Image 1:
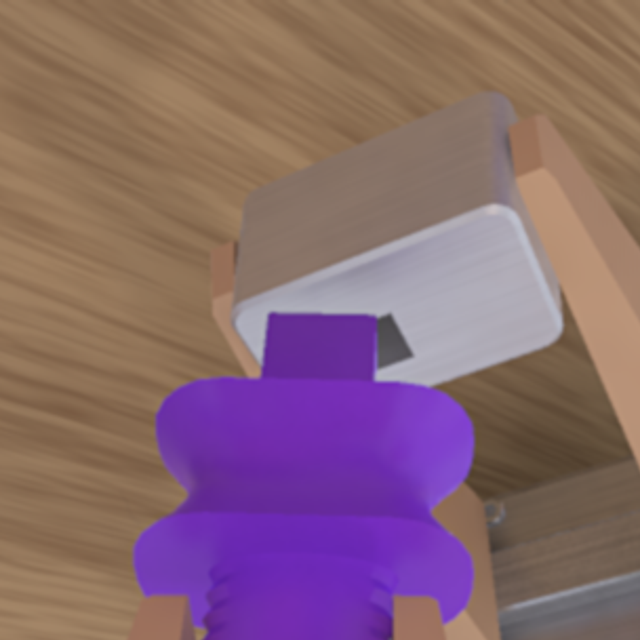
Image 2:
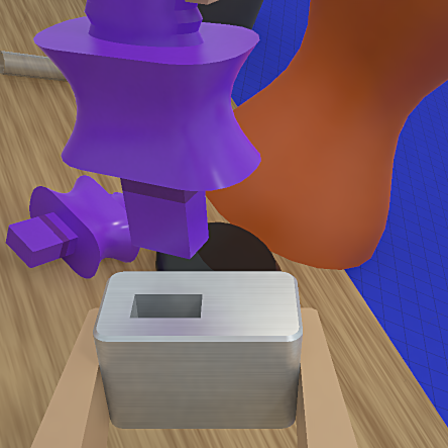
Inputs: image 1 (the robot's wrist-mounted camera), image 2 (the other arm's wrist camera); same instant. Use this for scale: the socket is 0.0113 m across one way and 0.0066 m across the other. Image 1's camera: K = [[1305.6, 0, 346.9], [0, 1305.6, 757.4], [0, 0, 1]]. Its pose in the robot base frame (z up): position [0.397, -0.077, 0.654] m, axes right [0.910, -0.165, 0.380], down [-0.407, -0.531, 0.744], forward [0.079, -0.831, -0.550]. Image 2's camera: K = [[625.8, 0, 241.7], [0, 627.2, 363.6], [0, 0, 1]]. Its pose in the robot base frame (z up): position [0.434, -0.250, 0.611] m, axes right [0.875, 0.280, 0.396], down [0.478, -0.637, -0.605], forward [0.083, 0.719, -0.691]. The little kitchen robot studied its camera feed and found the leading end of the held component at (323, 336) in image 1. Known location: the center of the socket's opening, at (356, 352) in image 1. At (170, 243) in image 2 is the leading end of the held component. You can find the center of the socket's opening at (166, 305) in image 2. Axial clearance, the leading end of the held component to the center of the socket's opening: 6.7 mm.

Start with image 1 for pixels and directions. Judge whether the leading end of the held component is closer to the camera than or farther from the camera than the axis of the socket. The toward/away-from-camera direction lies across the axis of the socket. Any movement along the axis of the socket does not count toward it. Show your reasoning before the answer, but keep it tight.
Image 1: tip at (323, 336), socket at (356, 352)
Image 2: tip at (170, 243), socket at (166, 305)
Let g be the gap along the axis, d the offset away from image 1's camera, and s the offset to the right in image 1
s ≈ -3.6 mm
In image 1 it looks -1.4 mm out along the axis: 0.65 g + 0.76 d + 0.01 s = -1.4
In image 2 it looks 10.2 mm out along the axis: 0.81 g - 0.47 d - 0.35 s = 10.2
Solving: g = 6.7 mm, d = -7.5 mm
=> Closer

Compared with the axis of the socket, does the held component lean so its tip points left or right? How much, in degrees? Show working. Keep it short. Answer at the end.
Tip at (323, 336)
30 mm back along its center line: (304, 564)
If it were straight, that would be at (310, 558)
The difference has a component of 5.8 px left
At about 10.95 px/mm, that's 5.8 / 10.95 = 0.5 mm
Its tail end leans asin(0.5 / 30) = 1° that way, so its tip points right
=> Right, 1°

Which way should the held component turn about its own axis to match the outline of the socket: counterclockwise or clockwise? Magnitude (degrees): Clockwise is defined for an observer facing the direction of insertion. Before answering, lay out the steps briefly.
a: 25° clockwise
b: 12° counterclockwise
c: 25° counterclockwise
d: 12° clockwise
Across its tip, its midline runs from (272, 335) to (374, 337)
Matched to the socket, that would run from (278, 352) to (369, 320)
So it's rolled about 25° clockwise
=> c

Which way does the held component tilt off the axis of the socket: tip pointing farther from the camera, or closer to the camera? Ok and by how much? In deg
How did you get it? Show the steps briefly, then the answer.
If it were straight, the held component would be seen about 40° from end-on
It's seen about 42° from end-on
Its tail end leans 42 - 40 = 2° farther from the camera, so its tip points closer to the camera
=> Closer, 2°
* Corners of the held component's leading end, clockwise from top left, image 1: (270, 311), (374, 314), (374, 360), (274, 357)
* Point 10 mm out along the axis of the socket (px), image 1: (354, 415)
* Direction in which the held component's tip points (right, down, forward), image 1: [0.05, -0.86, 0.51]
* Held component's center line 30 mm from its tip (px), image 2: (146, 49)
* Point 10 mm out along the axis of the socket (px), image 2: (161, 252)
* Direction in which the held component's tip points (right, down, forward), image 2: [0.03, 0.73, 0.68]
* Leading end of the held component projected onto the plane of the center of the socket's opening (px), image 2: (173, 277)
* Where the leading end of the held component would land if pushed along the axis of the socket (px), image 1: (325, 293)

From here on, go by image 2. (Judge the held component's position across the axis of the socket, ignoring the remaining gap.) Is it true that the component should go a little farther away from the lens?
No

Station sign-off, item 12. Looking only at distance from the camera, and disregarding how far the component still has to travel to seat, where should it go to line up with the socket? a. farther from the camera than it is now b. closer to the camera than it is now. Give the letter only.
b
